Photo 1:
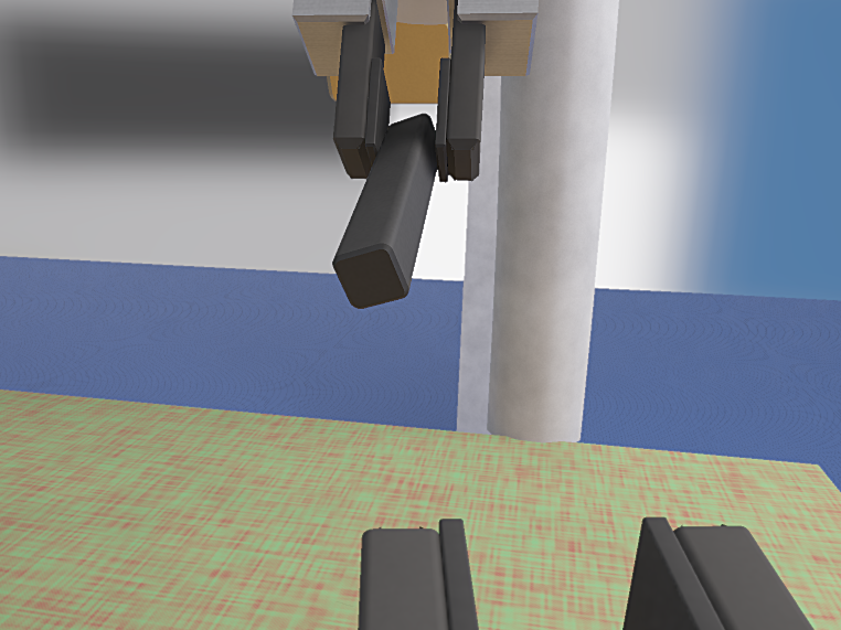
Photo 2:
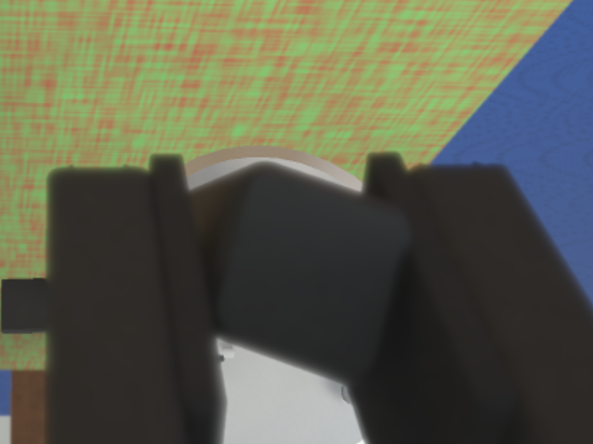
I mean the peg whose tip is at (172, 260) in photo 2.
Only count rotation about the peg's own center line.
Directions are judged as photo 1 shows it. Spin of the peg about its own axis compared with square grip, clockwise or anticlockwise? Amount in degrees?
19.4 degrees anticlockwise
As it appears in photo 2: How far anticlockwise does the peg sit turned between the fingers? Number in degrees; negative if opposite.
-19.4
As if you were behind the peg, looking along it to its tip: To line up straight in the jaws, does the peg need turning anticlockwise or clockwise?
Anticlockwise
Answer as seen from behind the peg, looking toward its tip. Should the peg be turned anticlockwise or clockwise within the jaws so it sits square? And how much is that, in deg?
19.4 degrees anticlockwise
